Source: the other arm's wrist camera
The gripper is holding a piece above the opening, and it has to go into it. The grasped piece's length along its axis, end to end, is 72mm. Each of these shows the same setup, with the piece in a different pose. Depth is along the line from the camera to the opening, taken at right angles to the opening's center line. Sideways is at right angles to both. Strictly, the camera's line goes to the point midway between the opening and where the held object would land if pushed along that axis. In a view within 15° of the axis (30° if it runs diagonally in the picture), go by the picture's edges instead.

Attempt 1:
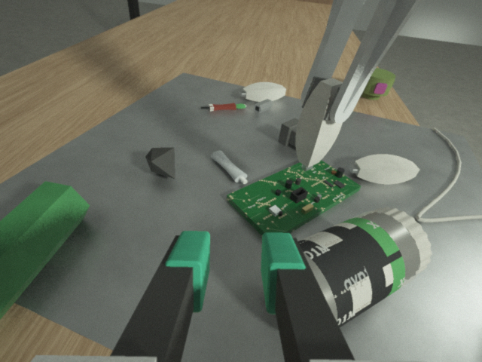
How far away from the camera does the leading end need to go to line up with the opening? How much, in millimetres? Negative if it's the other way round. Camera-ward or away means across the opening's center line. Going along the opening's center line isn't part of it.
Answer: 0
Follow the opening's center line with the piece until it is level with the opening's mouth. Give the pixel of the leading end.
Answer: (299, 192)

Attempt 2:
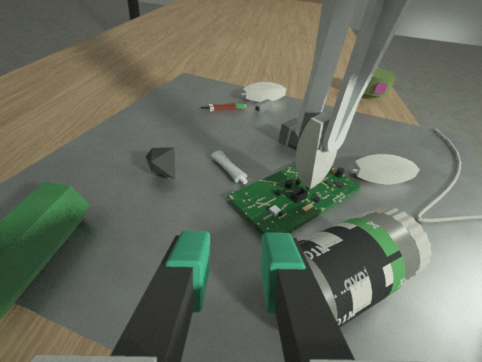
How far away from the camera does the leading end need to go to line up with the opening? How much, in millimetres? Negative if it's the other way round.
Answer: -10
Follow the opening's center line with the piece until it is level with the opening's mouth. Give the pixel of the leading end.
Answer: (310, 188)

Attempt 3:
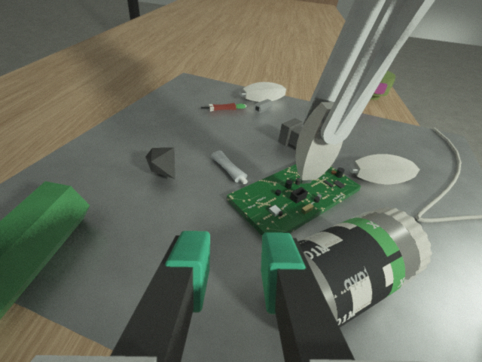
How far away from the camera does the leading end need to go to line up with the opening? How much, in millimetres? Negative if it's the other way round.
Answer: -3
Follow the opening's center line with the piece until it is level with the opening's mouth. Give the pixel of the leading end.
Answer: (302, 190)

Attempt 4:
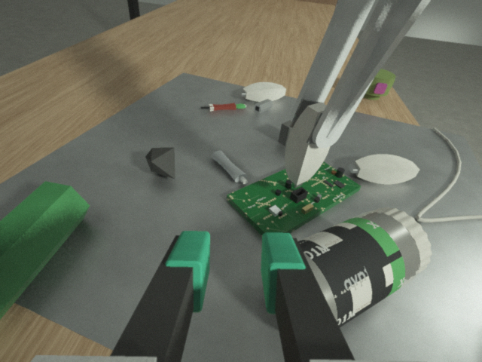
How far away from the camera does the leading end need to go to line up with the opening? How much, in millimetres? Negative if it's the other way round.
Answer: +6
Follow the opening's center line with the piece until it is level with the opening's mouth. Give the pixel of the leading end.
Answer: (293, 195)

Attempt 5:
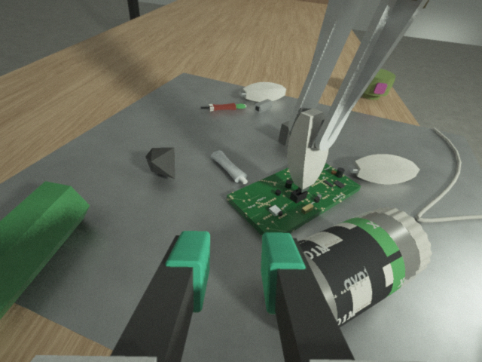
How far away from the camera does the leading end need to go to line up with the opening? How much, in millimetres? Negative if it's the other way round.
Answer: -2
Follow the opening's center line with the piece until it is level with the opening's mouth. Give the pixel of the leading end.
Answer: (303, 191)

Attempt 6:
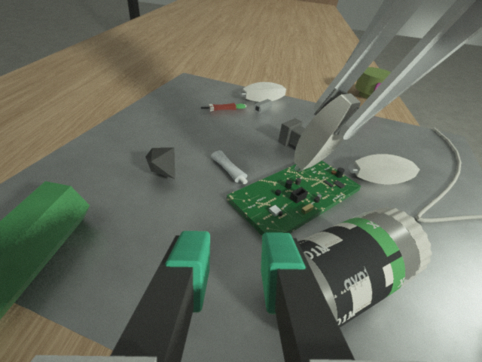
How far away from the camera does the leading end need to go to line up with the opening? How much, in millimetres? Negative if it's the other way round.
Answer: -3
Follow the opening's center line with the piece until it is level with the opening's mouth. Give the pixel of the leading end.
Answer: (293, 188)

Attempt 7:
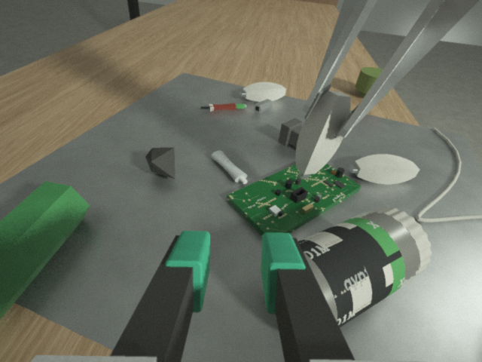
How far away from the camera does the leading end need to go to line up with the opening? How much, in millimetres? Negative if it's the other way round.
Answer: +1
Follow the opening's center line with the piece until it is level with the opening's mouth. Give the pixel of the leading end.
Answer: (298, 192)

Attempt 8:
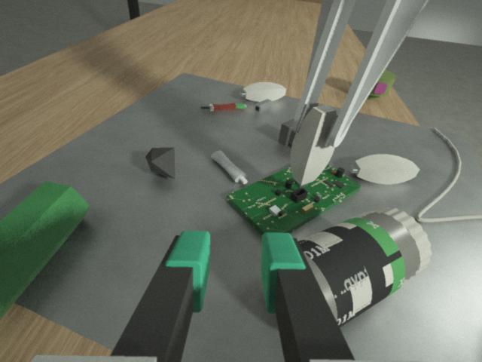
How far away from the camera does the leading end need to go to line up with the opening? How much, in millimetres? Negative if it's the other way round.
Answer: 0
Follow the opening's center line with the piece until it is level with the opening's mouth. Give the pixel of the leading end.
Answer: (299, 192)
